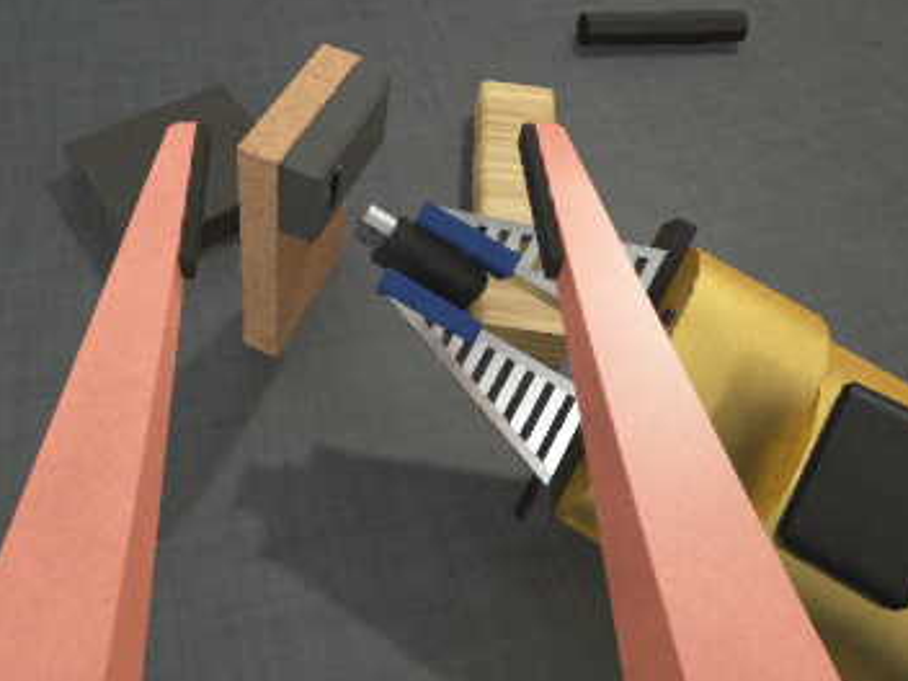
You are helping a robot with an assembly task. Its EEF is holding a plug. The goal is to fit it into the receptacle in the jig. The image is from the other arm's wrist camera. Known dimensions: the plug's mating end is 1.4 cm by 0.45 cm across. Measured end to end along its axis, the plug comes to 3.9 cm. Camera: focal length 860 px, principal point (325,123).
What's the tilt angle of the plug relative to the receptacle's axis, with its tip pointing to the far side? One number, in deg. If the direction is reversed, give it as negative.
-19

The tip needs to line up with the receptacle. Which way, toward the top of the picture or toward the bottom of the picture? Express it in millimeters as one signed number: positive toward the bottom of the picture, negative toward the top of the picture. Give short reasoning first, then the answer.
Tip at (358,221), receptacle at (333,189)
Gap along the axis ≈ 8.4 mm
Pushed straight in, it lands at (331,209)
Its miss has a component of 19.2 px toward the bottom of the picture
Scale that way ≈ 3.59 px/mm
Offset = 19.2 / 3.59 = 5.3 mm
So: -5.3

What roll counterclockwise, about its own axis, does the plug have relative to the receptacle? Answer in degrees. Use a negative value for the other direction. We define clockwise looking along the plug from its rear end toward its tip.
3

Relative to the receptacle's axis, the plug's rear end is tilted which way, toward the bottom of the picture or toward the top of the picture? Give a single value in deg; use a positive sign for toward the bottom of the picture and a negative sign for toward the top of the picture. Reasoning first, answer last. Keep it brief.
Tip at (358,221)
30 mm back along its center line: (448,277)
If it were straight, that would be at (458,263)
The difference has a component of 17.4 px toward the bottom of the picture
At about 3.65 px/mm, that's 17.4 / 3.65 = 4.8 mm
Its rear end leans asin(4.8 / 30) = 9° that way, so its tip points toward the top of the picture
So: 9

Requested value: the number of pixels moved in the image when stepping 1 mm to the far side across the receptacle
0.9

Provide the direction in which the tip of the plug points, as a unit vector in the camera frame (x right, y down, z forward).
[-0.85, -0.53, -0.02]

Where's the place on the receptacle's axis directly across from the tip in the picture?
(361,201)
